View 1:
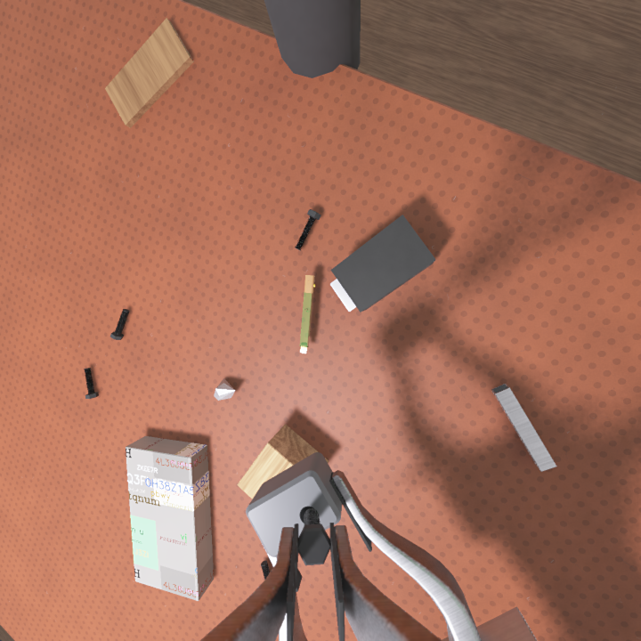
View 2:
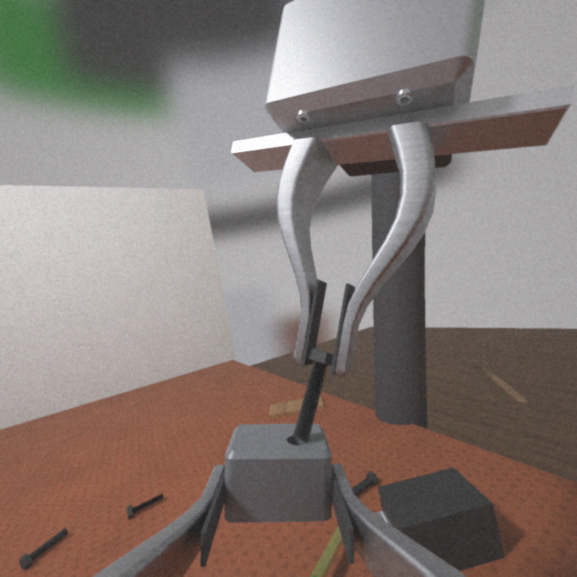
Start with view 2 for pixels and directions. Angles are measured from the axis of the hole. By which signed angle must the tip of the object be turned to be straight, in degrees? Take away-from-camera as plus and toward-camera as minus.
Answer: +9°
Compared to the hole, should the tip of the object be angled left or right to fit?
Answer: Right.
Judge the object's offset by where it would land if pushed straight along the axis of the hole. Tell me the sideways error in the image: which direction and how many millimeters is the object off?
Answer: Right, 1 mm
